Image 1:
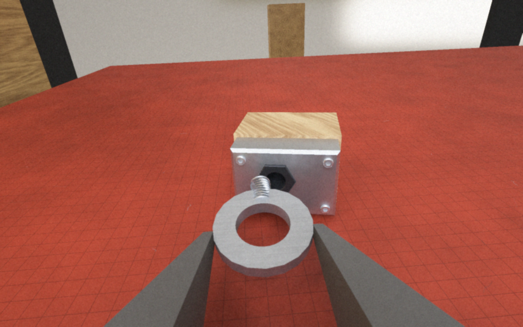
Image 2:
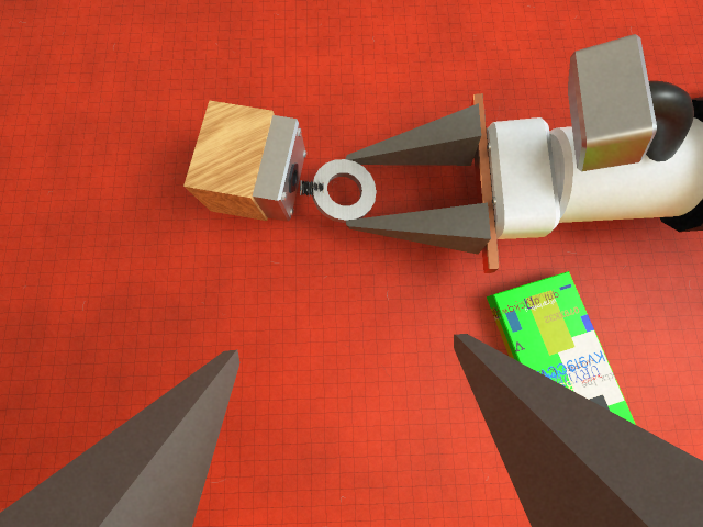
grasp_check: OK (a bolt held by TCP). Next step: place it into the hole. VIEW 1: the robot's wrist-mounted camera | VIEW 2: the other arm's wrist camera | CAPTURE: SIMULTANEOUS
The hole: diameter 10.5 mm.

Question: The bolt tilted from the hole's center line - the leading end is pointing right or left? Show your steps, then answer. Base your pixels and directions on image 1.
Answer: Leading end at (260,182)
30 mm back along its center line: (263,232)
If it were straight, that would be at (248,220)
The difference has a component of 17.3 px right
At about 2.46 px/mm, that's 17.3 / 2.46 = 7.0 mm
Its back end leans asin(7.0 / 30) = 13° that way, so its leading end points left
Final answer: Left
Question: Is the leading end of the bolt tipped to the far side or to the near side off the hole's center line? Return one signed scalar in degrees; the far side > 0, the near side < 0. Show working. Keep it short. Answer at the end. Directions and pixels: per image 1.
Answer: Leading end at (260,182)
30 mm back along its center line: (263,232)
If it were straight, that would be at (248,220)
The difference has a component of 8.9 px to the far side
At about 1.92 px/mm, that's 8.9 / 1.92 = 4.6 mm
Its back end leans asin(4.6 / 30) = 9° that way, so its leading end points to the near side
Final answer: -9
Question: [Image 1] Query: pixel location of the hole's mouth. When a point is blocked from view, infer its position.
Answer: (275,181)
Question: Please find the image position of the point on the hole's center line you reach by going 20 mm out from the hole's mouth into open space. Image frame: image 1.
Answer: (270,204)
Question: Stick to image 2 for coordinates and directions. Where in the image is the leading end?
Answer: (300,187)
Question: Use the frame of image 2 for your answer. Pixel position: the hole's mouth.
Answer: (294,178)
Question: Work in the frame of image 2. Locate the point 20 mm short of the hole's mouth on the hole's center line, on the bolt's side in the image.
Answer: (325,183)
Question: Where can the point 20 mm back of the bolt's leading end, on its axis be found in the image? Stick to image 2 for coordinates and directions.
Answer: (331,190)
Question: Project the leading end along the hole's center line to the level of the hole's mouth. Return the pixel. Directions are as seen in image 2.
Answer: (291,186)
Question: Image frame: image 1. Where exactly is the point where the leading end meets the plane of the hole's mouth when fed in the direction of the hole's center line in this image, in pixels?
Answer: (262,177)
